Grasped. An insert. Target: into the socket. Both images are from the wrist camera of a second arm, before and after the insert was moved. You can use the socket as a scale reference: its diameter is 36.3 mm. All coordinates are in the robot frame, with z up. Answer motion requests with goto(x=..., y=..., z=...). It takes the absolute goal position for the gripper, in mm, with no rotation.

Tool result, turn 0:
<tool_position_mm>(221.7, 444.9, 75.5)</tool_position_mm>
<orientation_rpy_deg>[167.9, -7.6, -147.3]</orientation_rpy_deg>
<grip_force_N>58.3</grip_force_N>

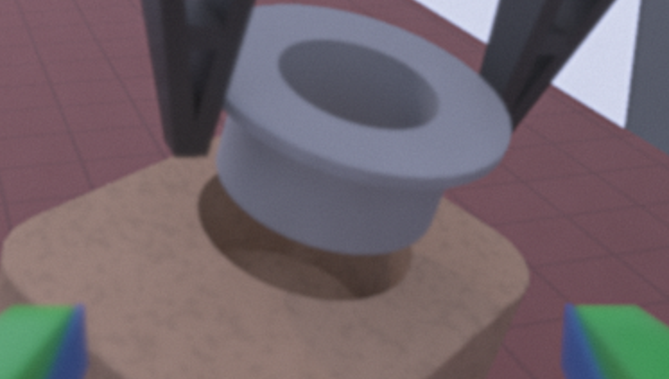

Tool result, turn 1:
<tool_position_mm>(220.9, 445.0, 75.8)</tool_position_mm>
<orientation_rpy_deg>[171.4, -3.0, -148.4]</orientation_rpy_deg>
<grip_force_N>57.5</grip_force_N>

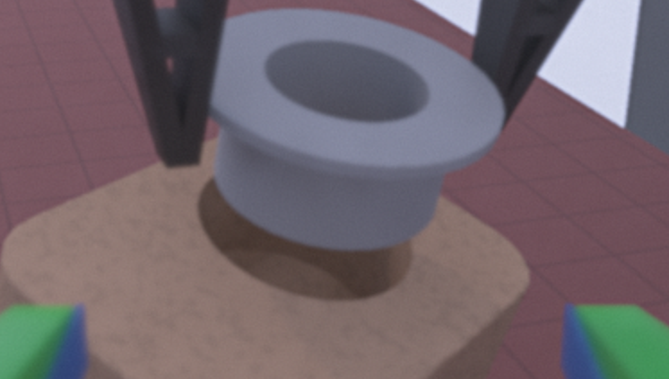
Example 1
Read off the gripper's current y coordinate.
445.0
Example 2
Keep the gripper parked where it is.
goto(x=220.9, y=445.0, z=75.8)
